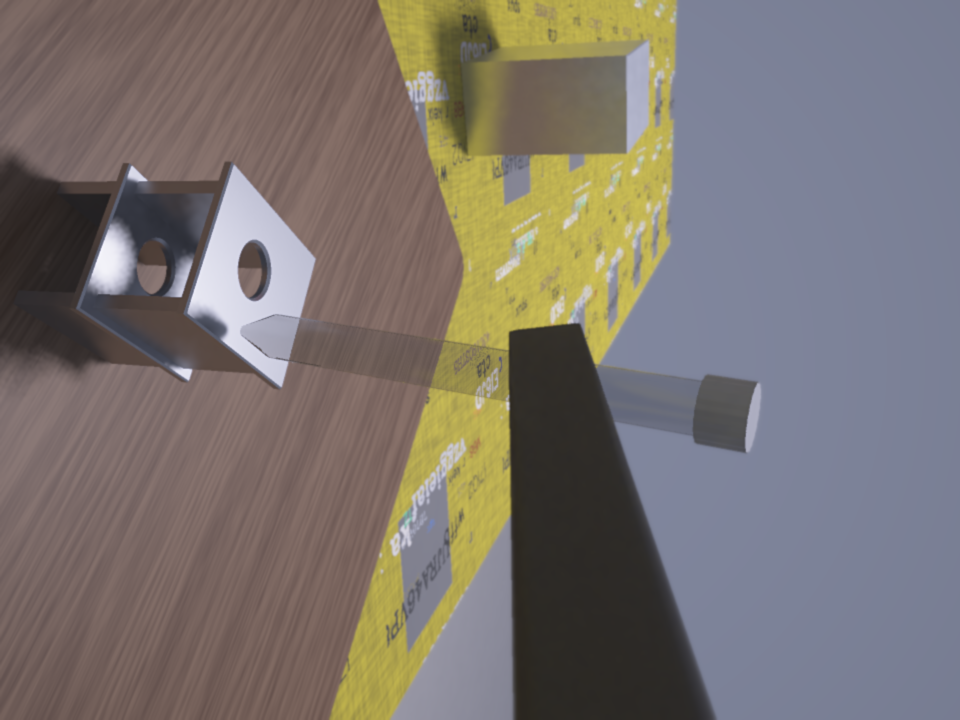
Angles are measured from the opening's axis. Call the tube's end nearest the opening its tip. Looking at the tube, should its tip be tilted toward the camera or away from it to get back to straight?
toward

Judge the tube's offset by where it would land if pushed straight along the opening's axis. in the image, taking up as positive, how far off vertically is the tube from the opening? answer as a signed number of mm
-12.2 mm

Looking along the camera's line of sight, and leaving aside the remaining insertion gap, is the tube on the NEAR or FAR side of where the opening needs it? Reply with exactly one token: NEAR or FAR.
NEAR

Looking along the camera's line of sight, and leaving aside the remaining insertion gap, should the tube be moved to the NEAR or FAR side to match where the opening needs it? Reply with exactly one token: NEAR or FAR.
FAR

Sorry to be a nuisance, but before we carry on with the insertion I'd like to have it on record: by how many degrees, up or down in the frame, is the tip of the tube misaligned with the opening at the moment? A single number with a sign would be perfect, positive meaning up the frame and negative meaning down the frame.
+4.8°

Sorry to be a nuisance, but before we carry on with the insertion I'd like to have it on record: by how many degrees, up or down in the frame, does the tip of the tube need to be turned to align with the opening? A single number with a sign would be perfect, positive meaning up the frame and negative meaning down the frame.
-4.8°
